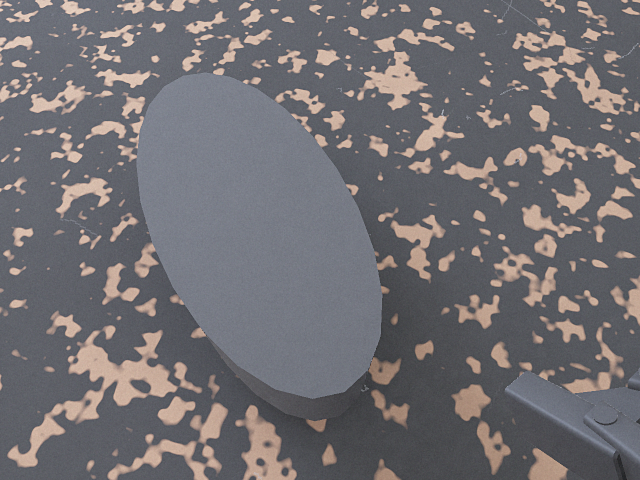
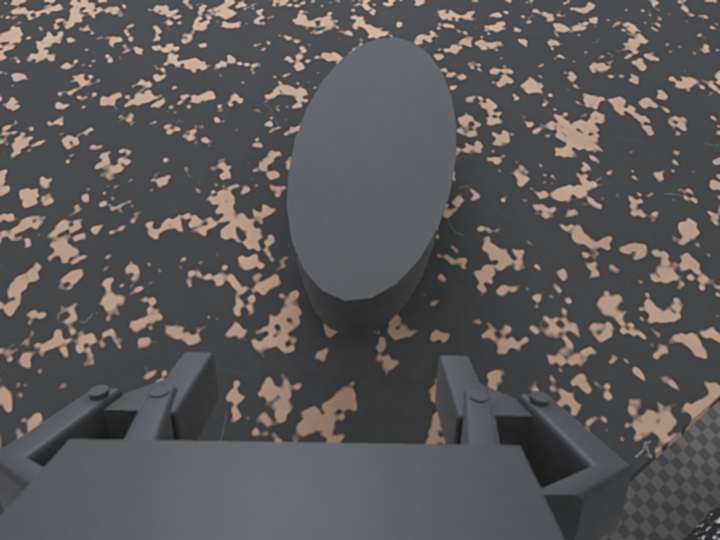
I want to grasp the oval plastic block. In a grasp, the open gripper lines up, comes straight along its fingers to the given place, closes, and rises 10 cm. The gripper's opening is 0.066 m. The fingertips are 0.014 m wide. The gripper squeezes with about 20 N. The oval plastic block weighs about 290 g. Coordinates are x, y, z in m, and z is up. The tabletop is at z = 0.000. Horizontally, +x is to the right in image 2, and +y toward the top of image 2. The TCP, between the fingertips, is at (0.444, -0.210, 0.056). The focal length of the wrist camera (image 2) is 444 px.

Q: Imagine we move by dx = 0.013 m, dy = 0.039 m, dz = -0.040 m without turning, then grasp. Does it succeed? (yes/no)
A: no
